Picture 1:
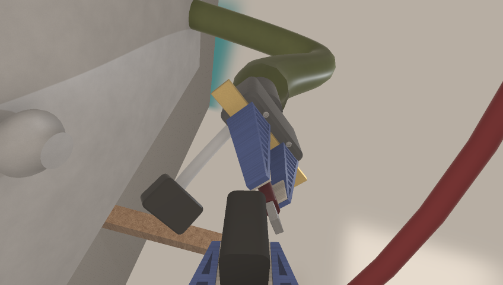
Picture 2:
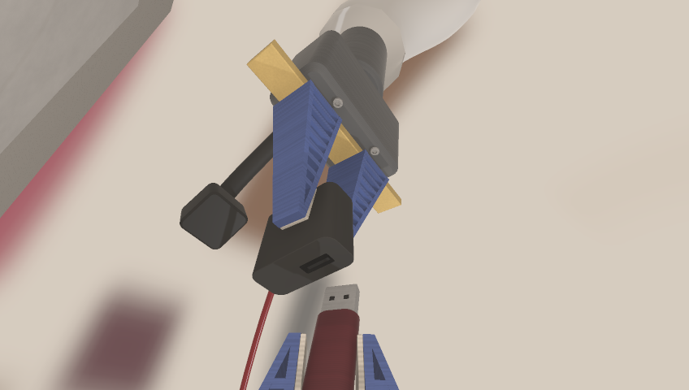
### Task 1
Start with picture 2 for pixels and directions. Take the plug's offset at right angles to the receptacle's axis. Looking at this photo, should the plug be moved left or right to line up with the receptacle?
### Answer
It should be moved left.
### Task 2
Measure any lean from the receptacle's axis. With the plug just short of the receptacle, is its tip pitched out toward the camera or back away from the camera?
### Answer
Back away from the camera
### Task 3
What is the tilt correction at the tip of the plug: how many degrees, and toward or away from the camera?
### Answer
6° toward the camera
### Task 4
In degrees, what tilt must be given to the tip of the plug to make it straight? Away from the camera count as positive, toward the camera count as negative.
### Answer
-6°
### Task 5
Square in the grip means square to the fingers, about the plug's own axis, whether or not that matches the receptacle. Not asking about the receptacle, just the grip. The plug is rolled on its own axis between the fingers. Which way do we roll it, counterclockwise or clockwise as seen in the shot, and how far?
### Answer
Clockwise, 18°
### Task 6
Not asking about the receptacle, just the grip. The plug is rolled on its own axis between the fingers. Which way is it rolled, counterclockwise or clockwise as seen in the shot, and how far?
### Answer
Counterclockwise, 18°
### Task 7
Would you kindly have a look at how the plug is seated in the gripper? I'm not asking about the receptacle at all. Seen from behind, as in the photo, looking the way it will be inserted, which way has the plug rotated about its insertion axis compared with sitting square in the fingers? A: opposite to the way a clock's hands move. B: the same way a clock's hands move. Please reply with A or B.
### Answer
A
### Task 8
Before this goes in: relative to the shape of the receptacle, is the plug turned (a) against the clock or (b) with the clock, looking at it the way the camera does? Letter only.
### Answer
b
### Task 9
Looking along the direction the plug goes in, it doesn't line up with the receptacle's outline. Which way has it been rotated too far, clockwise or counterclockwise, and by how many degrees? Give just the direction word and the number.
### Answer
clockwise 20
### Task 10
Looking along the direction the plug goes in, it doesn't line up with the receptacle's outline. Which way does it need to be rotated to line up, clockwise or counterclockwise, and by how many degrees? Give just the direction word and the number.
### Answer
counterclockwise 20
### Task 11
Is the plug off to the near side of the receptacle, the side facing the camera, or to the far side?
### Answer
far
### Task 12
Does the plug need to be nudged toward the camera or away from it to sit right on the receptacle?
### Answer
Toward it
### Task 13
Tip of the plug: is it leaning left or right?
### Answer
Right.
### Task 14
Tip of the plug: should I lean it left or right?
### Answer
Left.
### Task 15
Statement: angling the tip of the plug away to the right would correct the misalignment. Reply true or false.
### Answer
false
